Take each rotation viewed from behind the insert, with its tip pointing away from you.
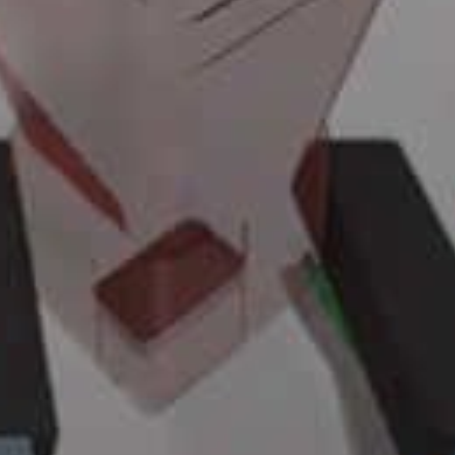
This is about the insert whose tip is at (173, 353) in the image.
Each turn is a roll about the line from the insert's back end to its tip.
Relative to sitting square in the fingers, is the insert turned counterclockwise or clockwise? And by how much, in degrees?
Counterclockwise, 30°
